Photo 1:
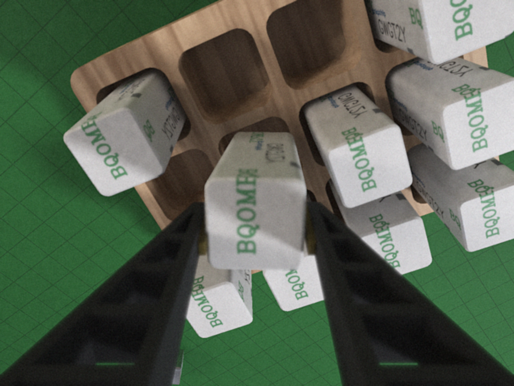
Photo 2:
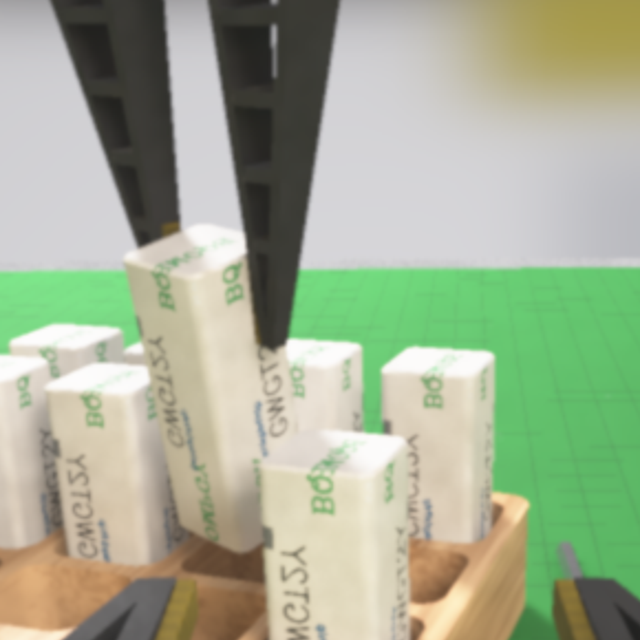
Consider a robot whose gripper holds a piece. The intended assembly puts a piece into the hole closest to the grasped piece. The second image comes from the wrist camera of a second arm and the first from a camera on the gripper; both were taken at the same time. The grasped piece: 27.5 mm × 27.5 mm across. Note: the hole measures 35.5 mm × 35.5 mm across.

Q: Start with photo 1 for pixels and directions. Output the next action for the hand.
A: Swing the piece's tail end 3° right and 11° away from the camera, pivoting on its leading end. Roll it 22° counterclockwise, as seen from its tail end. Shift the piece 3.1 mm away from the camera. Then guide it straight in.
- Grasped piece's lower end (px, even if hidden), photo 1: (263, 161)
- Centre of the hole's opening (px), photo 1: (261, 157)
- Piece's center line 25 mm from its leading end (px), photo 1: (261, 176)
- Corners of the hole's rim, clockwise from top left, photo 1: (213, 139), (282, 111), (306, 174), (242, 199)
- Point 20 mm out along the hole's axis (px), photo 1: (263, 175)
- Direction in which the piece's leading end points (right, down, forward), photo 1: [0.05, -0.31, 0.95]
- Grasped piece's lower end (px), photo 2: (244, 518)
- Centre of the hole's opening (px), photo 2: (257, 553)
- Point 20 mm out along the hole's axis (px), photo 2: (252, 487)
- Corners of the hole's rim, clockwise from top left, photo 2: (171, 570), (228, 524), (337, 537), (289, 587)
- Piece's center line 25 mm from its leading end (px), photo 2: (231, 439)
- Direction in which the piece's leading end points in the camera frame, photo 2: [0.08, 0.82, 0.57]
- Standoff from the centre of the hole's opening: 11.7 mm
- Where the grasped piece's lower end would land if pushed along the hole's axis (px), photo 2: (247, 556)
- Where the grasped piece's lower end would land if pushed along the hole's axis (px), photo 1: (262, 151)
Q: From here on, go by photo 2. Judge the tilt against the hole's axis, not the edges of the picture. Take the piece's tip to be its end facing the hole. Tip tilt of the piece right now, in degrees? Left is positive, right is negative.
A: -5°
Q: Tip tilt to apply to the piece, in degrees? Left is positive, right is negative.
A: +5°
